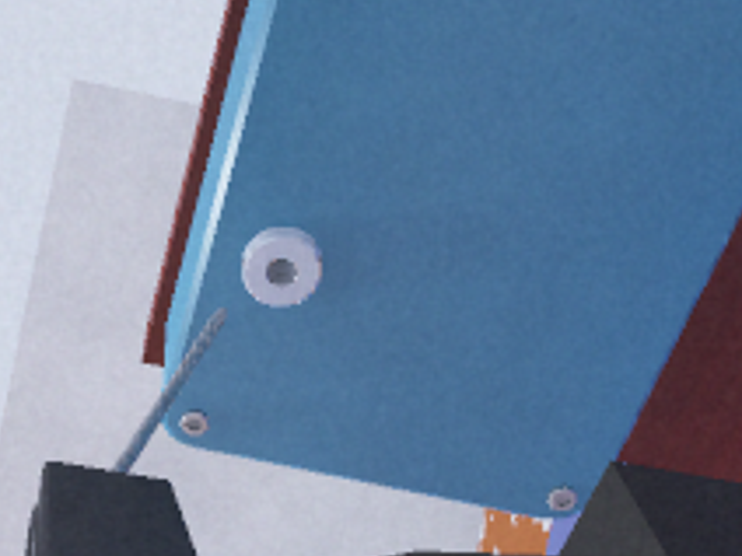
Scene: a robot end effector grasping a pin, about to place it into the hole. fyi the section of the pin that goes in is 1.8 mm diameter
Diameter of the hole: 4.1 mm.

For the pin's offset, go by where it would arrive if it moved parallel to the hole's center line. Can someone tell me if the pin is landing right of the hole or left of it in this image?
It's landing left of it.

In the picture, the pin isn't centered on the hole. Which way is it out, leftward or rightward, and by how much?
Leftward, 7.6 mm

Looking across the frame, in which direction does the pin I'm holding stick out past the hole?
To the left.

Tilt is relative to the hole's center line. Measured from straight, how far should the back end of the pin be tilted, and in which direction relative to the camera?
4.6°, away from the camera

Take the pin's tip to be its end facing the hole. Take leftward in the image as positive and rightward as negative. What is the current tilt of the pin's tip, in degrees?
-14.4°

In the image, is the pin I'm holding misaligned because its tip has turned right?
Yes

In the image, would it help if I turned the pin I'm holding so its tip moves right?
No
